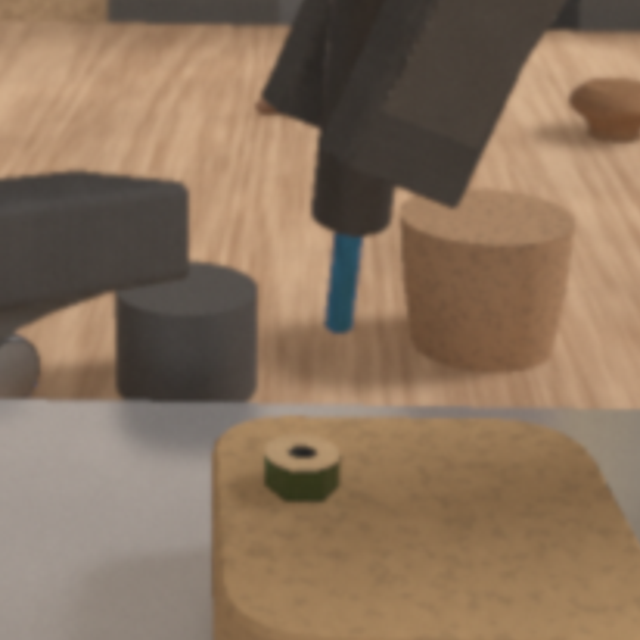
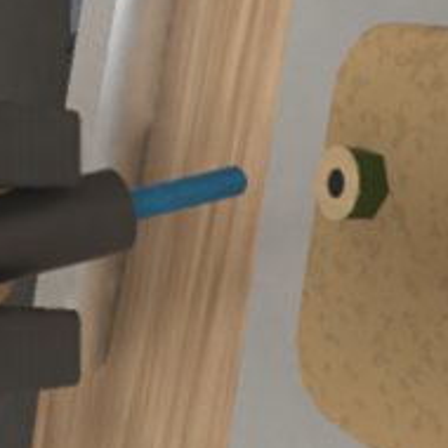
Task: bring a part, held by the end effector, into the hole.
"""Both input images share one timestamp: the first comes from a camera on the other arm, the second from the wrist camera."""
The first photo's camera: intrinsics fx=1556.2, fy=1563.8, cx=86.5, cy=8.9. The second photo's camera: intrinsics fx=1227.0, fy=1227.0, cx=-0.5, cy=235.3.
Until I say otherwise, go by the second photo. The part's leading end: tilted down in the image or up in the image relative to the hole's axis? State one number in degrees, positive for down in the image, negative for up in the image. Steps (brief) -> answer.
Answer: Leading end at [241, 179]
30 mm back along its center line: [27, 231]
If it were straight, that would be at [22, 175]
The difference has a component of 56.2 px down in the image
At about 8.31 px/mm, that's 56.2 / 8.31 = 6.8 mm
Its tail end leans asin(6.8 / 30) = 13° that way, so its leading end points up in the image
Final answer: -13
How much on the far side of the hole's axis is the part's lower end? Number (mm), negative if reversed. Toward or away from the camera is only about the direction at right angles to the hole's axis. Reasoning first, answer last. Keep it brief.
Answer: The second photo: leading end at [241, 179], hole at [336, 183]
The first photo: leading end at [338, 328], hole at [302, 452]
Let g be the gap along the axis, d the offset away from the second photo's camera, and s the offset downward in the second photo
s ≈ -0.3 mm
In the second photo it looks 11.7 mm out along the axis: 0.82 g + 0.57 d = 11.7
In the first photo it looks 4.6 mm across the axis (right is positive): -0.96 d + 0.29 s = 4.6
Solving: g = 17.7 mm, d = -4.9 mm
Final answer: -4.9
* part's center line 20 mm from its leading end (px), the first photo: [352, 201]
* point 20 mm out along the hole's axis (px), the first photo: [304, 315]
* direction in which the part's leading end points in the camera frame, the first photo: [-0.03, 0.91, 0.41]
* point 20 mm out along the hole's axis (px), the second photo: [206, 180]
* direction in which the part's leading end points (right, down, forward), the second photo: [0.92, -0.23, 0.32]
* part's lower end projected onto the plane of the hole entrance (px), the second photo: [357, 181]
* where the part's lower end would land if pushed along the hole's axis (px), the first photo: [335, 448]
